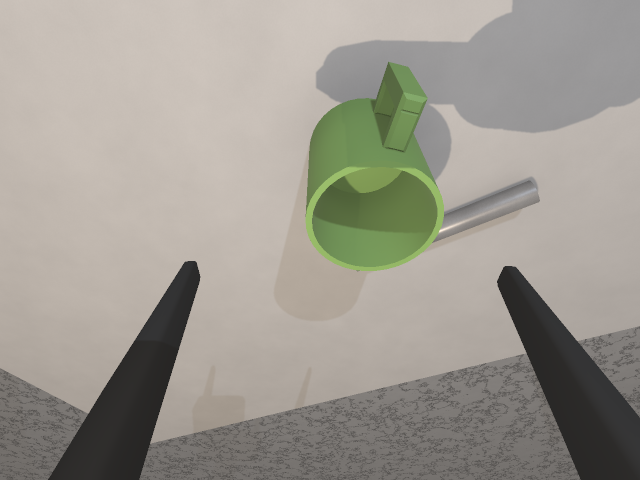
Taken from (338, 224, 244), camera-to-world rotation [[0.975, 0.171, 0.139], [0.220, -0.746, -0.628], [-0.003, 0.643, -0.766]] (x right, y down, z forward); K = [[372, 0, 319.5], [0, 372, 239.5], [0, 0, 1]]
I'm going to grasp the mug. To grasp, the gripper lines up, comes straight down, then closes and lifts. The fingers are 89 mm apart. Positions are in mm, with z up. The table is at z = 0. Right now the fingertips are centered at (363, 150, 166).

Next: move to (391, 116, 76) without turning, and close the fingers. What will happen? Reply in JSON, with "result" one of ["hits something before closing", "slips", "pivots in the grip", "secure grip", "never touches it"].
{"result": "secure grip"}

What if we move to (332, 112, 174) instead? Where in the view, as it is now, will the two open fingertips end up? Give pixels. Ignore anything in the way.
(92, 350) and (362, 354)

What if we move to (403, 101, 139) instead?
(302, 316) and (500, 319)
